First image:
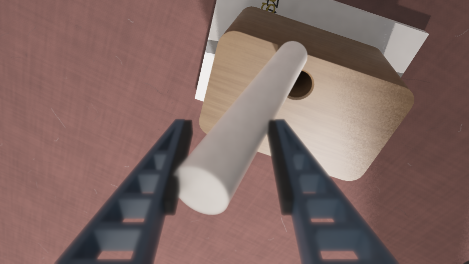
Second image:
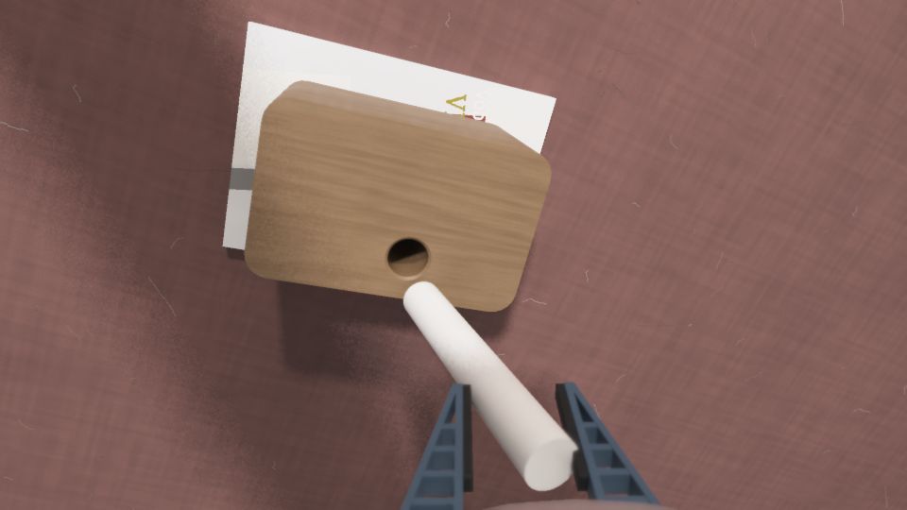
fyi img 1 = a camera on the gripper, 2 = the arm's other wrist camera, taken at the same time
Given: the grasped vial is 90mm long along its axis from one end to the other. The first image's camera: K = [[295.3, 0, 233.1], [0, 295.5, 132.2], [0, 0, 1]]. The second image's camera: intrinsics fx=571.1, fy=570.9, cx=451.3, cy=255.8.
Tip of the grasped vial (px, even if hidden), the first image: (292, 55)
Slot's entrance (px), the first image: (296, 84)
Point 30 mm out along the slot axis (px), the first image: (296, 116)
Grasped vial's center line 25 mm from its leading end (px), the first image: (278, 76)
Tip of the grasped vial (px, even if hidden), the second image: (420, 298)
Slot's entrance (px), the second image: (408, 259)
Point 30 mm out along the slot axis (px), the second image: (417, 297)
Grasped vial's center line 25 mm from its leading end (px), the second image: (445, 329)
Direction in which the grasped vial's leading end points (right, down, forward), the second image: [-0.35, -0.32, 0.88]
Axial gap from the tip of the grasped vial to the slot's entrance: 1.3 mm
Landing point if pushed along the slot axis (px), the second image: (420, 296)
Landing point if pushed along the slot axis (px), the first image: (293, 54)
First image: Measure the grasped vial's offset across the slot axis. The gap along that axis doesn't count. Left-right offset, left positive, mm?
2.0 mm
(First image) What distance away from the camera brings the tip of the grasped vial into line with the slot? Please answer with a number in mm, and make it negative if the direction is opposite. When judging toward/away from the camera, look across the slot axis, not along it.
14.7
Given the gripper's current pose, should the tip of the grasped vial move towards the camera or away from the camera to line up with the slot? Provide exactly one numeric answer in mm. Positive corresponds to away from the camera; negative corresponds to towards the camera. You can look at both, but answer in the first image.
14.7
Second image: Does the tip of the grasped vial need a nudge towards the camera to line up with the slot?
Yes
